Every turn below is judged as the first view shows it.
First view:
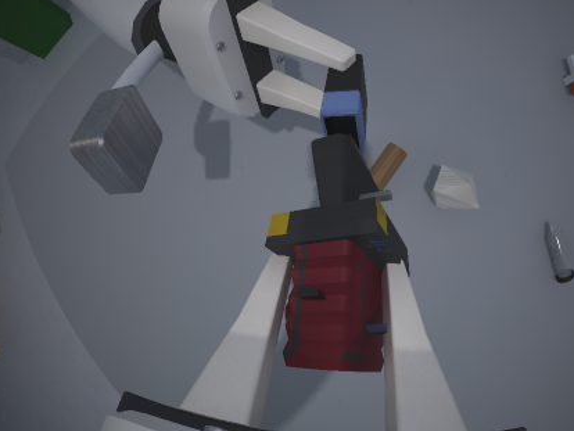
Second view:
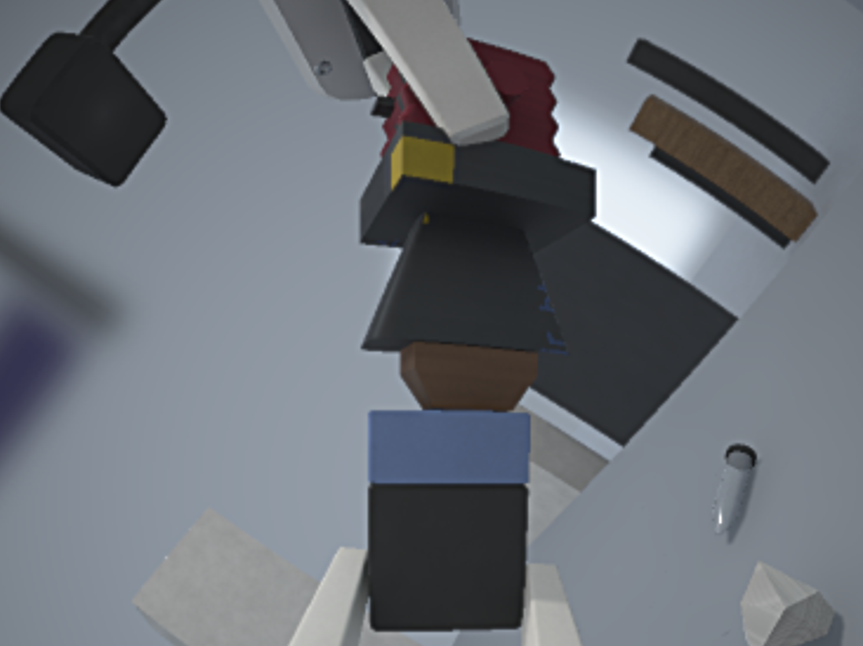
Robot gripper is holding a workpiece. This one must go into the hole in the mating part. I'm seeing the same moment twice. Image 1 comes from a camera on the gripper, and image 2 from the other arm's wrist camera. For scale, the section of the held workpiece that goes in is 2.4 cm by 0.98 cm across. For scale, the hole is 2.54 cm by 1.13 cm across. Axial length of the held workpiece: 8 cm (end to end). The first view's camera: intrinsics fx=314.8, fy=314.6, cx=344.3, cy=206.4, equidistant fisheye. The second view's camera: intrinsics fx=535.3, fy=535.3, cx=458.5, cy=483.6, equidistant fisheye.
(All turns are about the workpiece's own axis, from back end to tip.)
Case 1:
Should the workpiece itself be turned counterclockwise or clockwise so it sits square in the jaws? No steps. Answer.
Clockwise
